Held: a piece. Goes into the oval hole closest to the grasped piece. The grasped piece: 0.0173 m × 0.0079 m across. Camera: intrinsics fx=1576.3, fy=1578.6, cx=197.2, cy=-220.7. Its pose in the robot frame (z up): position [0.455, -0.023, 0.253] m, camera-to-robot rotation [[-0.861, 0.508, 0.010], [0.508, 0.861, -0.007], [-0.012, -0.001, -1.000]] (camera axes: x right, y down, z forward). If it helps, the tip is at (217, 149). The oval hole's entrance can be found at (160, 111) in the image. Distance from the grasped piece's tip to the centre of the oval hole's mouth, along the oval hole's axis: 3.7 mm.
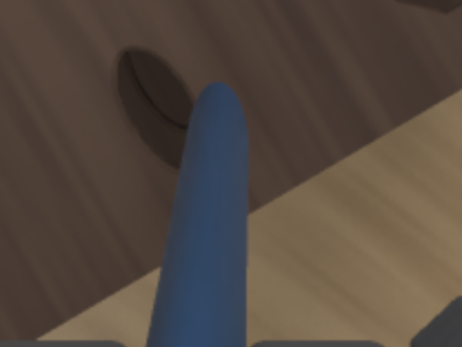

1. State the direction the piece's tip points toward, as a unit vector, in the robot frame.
[-0.02, 0.02, -1.00]

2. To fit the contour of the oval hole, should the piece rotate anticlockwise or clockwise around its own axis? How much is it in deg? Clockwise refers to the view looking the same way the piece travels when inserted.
31 degrees anticlockwise

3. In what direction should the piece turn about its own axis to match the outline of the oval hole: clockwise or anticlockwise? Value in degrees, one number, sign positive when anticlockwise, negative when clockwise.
+31

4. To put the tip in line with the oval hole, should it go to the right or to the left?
Left

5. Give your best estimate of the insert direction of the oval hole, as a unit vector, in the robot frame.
[0.00, 0.00, -1.00]

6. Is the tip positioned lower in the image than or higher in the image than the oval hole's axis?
Lower

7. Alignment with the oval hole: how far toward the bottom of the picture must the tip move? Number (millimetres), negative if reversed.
-4.1

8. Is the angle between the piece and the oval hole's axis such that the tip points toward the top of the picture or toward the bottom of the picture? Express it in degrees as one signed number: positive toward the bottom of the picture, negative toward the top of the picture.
+1

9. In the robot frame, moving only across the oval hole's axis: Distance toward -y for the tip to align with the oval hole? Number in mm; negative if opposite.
+7.4

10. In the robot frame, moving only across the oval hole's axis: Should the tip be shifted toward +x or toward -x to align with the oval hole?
+x

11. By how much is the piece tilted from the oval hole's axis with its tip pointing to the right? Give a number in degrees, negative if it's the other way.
+1

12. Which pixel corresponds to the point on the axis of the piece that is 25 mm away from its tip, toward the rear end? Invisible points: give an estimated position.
(212, 199)

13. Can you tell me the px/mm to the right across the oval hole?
7.6

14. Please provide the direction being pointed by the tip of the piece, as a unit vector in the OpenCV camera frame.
[0.04, 0.01, 1.00]
